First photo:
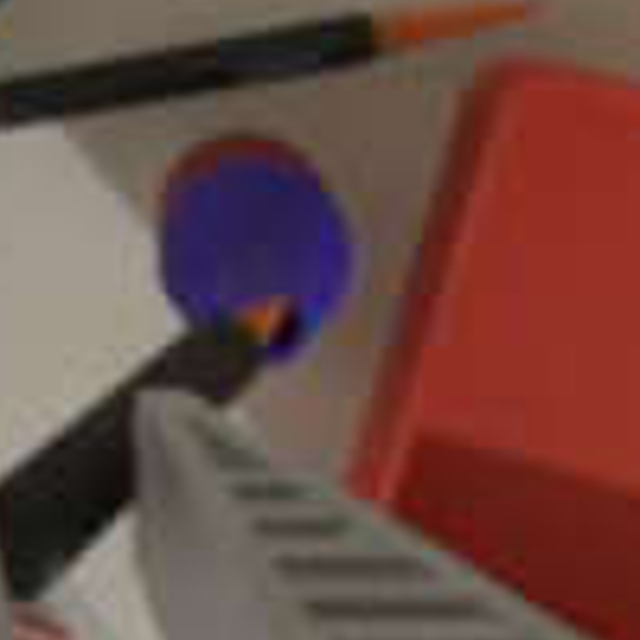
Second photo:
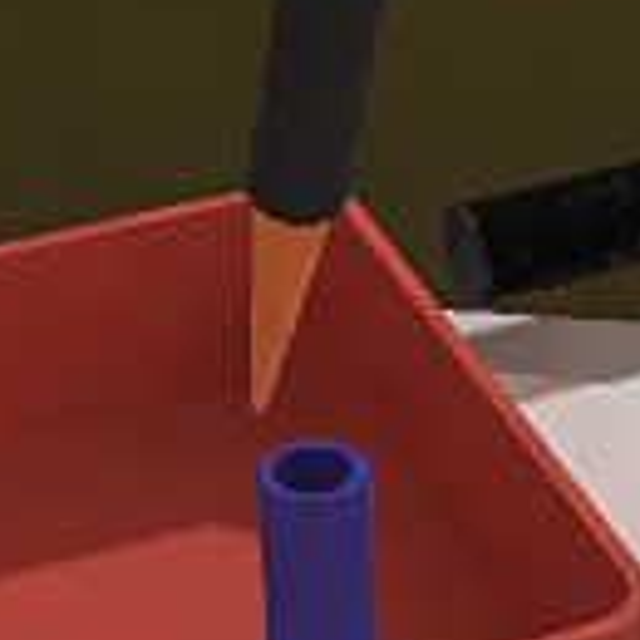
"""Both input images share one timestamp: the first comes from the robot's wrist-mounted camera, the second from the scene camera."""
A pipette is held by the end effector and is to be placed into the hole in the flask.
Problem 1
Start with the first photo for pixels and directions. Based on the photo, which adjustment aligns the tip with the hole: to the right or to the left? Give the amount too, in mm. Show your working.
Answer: Tip at [279, 302], hole at [270, 326]
Gap along the axis ≈ 9.9 mm
Pushed straight in, it lands at [274, 286]
Its miss has a component of 3.0 px to the right
Scale that way ≈ 7.73 px/mm
Offset = 3.0 / 7.73 = 0.4 mm
Answer: left, 0.4 mm
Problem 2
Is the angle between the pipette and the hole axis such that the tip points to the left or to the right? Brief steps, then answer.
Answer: Tip at [279, 302]
50 mm back along its center line: [171, 399]
If it were straight, that would be at [309, 405]
The difference has a component of 136.5 px to the left
At about 10.02 px/mm, that's 136.5 / 10.02 = 13.6 mm
Its rear end leans asin(13.6 / 50) = 16° that way, so its tip points to the right
Answer: right
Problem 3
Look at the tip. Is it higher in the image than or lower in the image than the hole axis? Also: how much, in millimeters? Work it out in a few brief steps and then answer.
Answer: Tip at [279, 302], hole at [270, 326]
Gap along the axis ≈ 9.9 mm
Pushed straight in, it lands at [274, 286]
Its miss has a component of 40.6 px toward the top of the picture
Scale that way ≈ 7.35 px/mm
Offset = 40.6 / 7.35 = 5.5 mm
Answer: higher, 5.5 mm
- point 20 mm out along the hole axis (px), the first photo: [279, 363]
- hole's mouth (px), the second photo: [313, 470]
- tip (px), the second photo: [258, 405]
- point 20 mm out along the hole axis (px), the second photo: [304, 299]
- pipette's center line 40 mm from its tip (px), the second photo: [312, 101]
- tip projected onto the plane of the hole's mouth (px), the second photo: [263, 488]
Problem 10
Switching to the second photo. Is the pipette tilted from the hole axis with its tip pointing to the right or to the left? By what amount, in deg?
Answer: left, 9 degrees
